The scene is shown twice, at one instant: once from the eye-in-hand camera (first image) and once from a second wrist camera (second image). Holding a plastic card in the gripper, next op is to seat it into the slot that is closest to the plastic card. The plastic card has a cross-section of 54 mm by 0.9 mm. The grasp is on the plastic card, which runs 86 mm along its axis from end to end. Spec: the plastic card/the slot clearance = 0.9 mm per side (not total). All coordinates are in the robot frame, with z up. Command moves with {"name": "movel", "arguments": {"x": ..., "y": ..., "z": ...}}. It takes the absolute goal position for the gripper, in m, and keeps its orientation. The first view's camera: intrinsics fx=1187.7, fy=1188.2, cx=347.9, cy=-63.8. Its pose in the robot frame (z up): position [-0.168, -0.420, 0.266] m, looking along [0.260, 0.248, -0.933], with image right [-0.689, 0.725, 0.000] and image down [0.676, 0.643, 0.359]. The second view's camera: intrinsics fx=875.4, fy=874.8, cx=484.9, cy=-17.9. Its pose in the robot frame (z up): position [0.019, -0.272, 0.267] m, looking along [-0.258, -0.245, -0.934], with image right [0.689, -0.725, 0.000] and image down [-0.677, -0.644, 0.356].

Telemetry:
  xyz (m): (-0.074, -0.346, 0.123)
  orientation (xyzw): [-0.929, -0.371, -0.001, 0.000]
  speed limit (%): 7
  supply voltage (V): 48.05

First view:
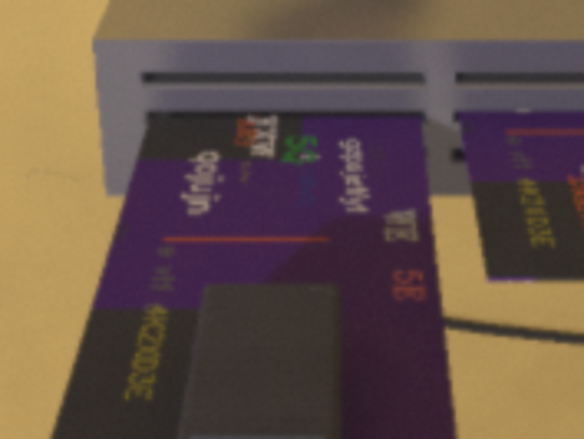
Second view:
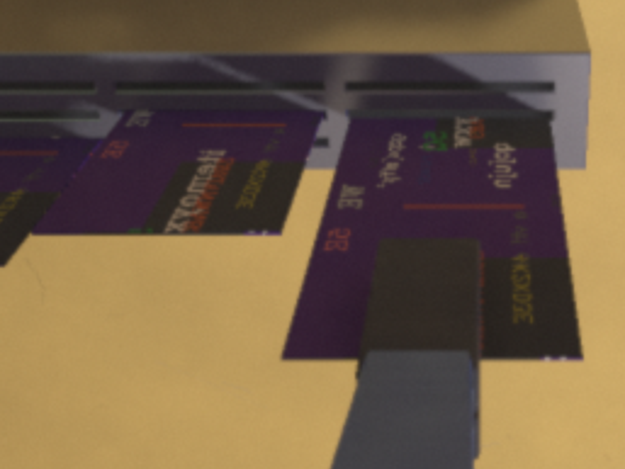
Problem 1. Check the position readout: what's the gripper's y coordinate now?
-0.346 m

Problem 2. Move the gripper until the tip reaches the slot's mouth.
{"name": "movel", "arguments": {"x": -0.074, "y": -0.346, "z": 0.122}}

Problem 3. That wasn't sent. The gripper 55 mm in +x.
{"name": "movel", "arguments": {"x": -0.019, "y": -0.346, "z": 0.123}}
